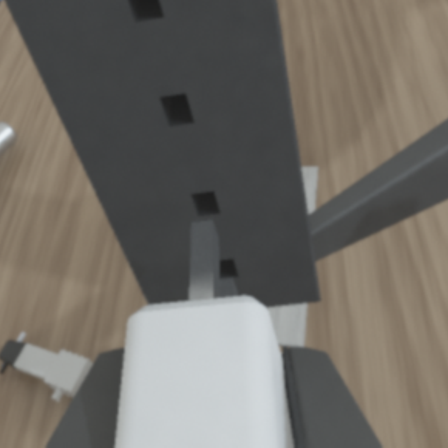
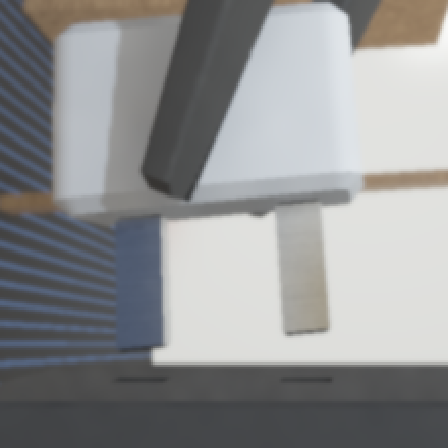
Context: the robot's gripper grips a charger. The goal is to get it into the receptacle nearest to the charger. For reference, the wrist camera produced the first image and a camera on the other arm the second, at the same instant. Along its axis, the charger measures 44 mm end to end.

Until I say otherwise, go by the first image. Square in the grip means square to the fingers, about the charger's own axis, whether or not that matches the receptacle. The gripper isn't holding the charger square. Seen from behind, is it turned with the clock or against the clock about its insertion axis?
It's turned against the clock.

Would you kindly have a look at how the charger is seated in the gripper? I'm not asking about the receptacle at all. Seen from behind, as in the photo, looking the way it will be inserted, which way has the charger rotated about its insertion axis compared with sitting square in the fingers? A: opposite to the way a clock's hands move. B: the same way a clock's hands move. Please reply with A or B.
A

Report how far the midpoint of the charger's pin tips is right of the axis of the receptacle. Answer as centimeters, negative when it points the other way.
0.0

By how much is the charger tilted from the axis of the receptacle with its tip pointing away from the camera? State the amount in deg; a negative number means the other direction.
-5.5

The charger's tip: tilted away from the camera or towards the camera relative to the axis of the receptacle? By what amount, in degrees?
towards, 5.5°

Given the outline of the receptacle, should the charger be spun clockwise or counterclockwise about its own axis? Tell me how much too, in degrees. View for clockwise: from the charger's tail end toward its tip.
0.0°

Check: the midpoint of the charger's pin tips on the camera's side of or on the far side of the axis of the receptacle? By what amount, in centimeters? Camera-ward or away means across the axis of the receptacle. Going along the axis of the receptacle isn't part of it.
0.0 cm

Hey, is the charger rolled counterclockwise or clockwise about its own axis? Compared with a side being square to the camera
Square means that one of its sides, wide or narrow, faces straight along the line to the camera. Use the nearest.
counterclockwise
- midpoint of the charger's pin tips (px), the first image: [216, 257]
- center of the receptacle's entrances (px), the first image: [216, 238]
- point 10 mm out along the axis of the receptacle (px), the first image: [216, 280]
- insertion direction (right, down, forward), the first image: [-0.01, -0.61, 0.79]
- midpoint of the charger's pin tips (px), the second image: [226, 341]
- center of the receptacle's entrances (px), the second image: [223, 379]
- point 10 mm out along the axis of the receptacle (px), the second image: [227, 301]
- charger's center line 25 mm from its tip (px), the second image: [217, 158]
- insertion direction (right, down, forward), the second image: [0.00, 0.97, -0.24]
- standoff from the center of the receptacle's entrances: 0.5 cm
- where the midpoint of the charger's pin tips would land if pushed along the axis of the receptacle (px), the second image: [224, 379]
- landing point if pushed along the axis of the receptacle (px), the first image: [216, 237]

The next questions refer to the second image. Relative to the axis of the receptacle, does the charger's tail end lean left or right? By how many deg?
left, 5.2°

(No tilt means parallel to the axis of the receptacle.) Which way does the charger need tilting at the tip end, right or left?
Left
